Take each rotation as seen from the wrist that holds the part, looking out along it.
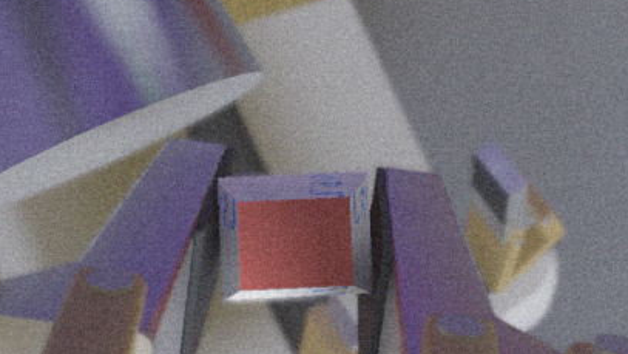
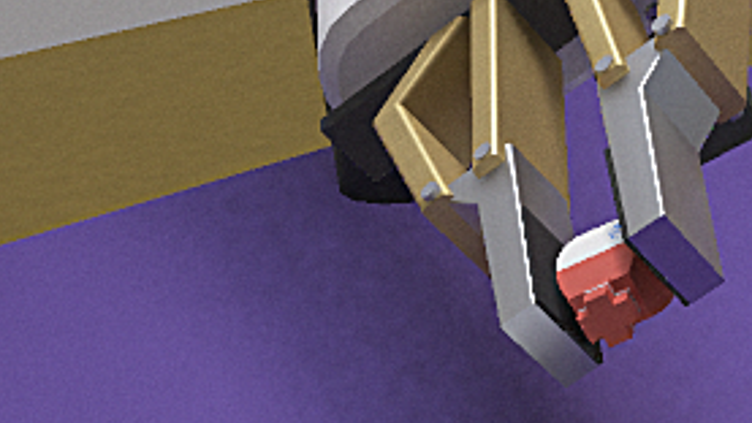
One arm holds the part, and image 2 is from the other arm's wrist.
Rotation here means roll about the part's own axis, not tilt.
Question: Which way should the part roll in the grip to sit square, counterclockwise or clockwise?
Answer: Clockwise
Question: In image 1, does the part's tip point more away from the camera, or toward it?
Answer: Away
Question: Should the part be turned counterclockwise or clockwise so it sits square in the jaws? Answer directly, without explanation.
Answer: Clockwise
